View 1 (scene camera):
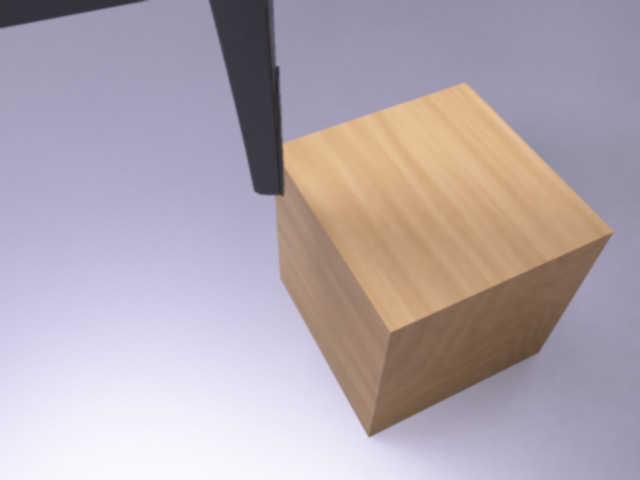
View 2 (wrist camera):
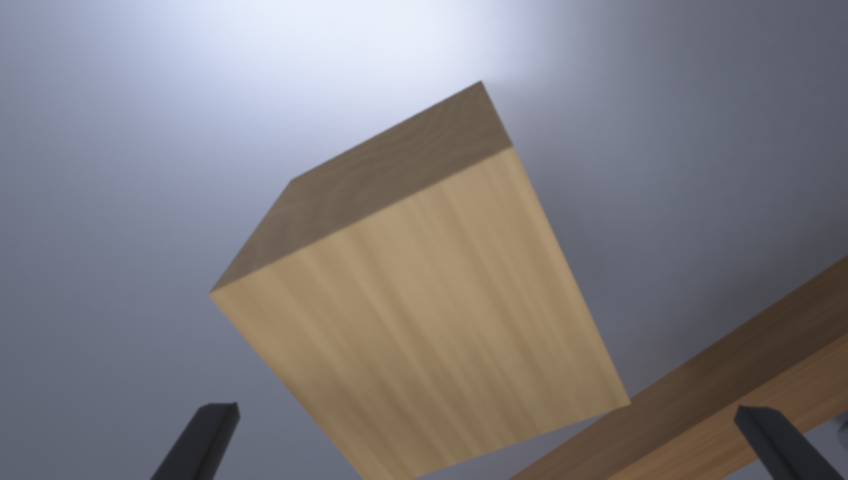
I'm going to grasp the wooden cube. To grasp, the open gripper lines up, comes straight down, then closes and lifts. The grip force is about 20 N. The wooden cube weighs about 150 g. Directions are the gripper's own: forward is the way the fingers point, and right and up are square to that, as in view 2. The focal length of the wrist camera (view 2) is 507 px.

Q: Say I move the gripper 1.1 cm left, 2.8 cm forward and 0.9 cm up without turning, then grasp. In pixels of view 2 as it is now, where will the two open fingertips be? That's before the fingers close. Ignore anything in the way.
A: [227, 294] and [635, 295]

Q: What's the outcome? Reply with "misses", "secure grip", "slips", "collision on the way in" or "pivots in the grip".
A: secure grip
